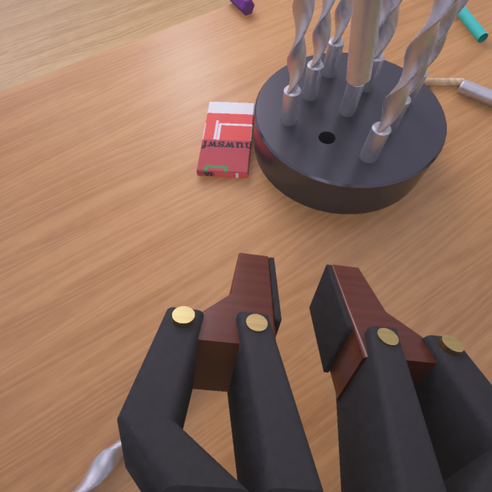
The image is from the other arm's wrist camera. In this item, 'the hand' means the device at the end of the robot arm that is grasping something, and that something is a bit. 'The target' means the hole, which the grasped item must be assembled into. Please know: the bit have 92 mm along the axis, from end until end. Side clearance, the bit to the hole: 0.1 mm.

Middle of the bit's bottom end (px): (358, 80)
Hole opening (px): (326, 137)
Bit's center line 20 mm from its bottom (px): (365, 18)
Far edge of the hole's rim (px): (328, 131)
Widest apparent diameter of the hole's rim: 17 px
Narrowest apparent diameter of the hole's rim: 12 px
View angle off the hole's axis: 47 deg
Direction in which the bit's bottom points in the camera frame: [0.20, 0.47, 0.86]
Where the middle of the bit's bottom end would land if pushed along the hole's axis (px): (330, 163)
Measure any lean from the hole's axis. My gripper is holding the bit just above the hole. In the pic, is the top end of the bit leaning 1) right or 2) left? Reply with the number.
2
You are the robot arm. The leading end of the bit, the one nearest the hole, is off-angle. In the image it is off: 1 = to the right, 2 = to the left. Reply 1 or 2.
1
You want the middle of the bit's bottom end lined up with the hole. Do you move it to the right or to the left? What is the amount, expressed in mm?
Left, 5.4 mm
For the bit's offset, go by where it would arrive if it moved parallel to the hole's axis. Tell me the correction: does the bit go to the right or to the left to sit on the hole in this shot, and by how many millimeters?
To the left, 5.4 millimeters
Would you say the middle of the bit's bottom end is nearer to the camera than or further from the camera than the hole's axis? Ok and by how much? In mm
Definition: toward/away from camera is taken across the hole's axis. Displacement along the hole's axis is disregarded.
Nearer, 15.9 mm
